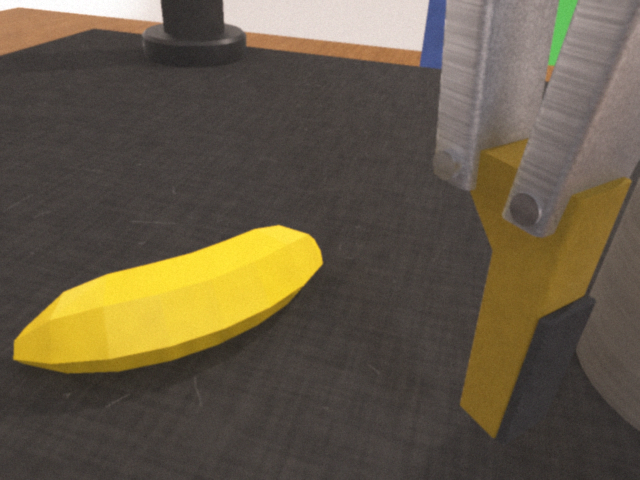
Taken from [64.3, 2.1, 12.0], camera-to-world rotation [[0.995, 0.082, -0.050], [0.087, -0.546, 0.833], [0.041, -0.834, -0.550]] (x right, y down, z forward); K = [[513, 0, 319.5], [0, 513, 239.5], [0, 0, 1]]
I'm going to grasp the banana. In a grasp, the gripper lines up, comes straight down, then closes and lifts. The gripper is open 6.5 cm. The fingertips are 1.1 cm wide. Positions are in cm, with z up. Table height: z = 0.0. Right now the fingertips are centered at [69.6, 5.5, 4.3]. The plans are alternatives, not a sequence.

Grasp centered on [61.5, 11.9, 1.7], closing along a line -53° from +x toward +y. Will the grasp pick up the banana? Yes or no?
No

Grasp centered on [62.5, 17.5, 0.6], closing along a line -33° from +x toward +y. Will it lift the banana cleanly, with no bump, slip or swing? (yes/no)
yes
